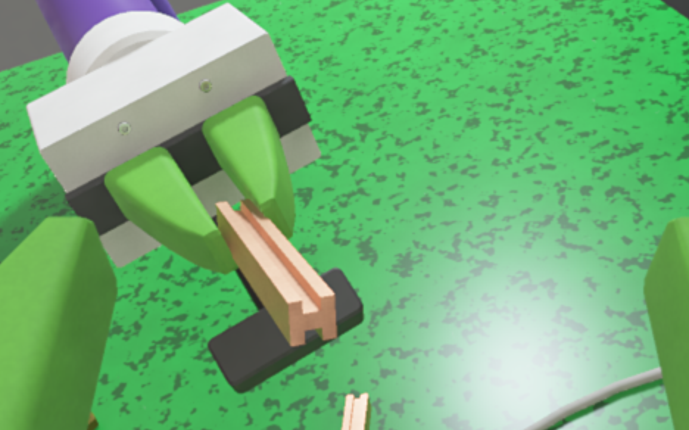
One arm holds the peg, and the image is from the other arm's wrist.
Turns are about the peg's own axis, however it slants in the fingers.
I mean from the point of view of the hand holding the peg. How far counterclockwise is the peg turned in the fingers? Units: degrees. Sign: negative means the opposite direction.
22
